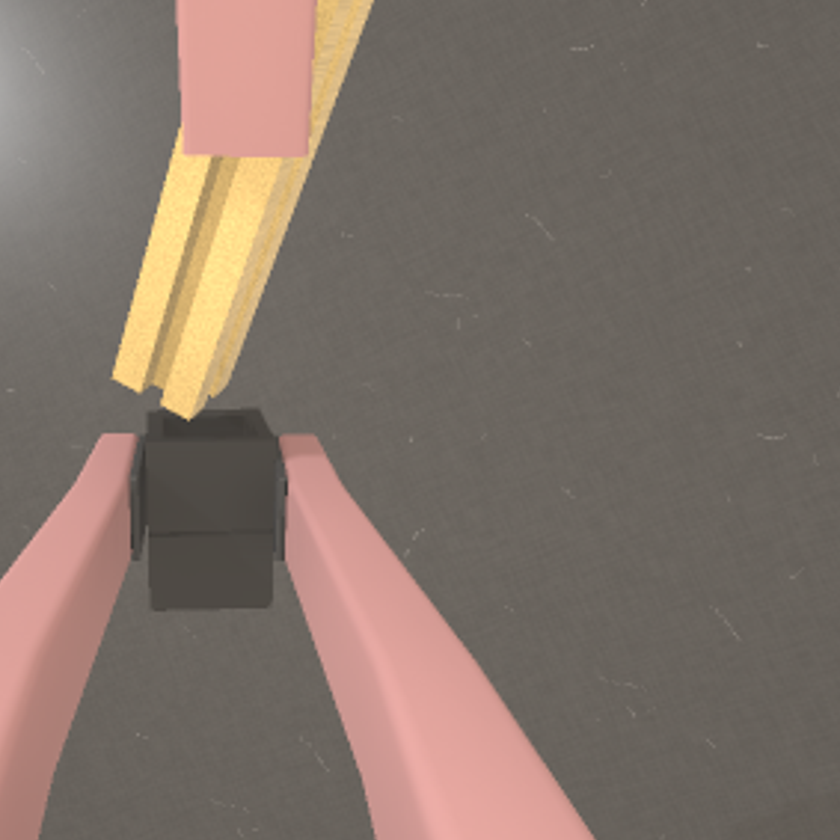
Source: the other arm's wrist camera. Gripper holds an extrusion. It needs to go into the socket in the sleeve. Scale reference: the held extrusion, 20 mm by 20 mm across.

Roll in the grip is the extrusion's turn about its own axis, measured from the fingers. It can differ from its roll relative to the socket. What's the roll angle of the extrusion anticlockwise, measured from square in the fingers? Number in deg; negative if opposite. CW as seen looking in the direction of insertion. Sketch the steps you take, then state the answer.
Across its tip, its midline runs from (134, 361) to (209, 402)
Square in the fingers, that would run from (129, 367) to (213, 395)
So it's rolled about 19° clockwise
=> -19
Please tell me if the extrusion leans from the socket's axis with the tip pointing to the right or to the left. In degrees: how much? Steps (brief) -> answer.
Tip at (171, 381)
50 mm back along its center line: (240, 169)
If it were straight, that would be at (167, 149)
The difference has a component of 71.3 px to the right
At about 4.99 px/mm, that's 71.3 / 4.99 = 14.3 mm
Its tail end leans asin(14.3 / 50) = 17° that way, so its tip points to the left
=> left, 17 degrees
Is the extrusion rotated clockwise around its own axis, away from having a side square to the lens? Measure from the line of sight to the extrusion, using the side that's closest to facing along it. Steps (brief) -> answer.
Across its tip, its midline runs from (134, 361) to (209, 402)
Square to the camera, that would run from (129, 367) to (213, 395)
So it's rolled about 19° clockwise
=> yes
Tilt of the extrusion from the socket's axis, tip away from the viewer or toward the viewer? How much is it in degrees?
away, 21 degrees
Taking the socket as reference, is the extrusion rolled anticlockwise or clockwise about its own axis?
clockwise
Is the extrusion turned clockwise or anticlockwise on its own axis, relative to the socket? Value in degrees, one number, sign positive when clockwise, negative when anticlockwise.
27
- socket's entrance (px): (206, 424)
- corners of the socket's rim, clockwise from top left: (163, 414), (245, 412), (254, 435), (164, 437)
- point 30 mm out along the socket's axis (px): (206, 296)
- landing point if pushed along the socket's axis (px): (172, 428)
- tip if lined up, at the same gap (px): (206, 377)
